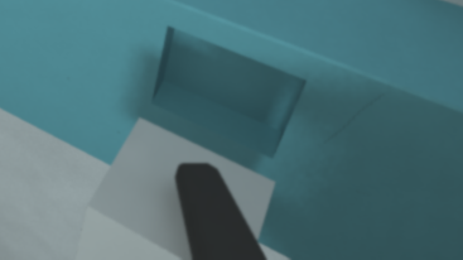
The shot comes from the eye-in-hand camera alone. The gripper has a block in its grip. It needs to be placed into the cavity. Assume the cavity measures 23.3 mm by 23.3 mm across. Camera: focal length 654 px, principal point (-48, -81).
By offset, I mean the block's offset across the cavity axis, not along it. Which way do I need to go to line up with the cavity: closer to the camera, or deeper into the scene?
Closer to the camera.

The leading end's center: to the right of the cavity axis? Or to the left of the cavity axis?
right

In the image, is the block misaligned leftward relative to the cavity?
No

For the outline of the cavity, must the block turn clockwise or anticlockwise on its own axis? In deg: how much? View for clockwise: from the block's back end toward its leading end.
0°

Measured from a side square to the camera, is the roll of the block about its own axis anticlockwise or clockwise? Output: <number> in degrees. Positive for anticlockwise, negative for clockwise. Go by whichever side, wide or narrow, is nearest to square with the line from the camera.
3

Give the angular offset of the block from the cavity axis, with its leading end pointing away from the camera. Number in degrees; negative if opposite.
11

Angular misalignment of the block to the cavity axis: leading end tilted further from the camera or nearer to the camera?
further

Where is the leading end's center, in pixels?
(189, 192)

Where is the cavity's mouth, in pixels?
(220, 93)

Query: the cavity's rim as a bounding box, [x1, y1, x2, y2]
[151, 25, 307, 158]

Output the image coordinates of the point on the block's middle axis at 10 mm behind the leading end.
(170, 236)

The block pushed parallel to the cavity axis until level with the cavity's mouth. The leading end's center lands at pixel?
(222, 111)
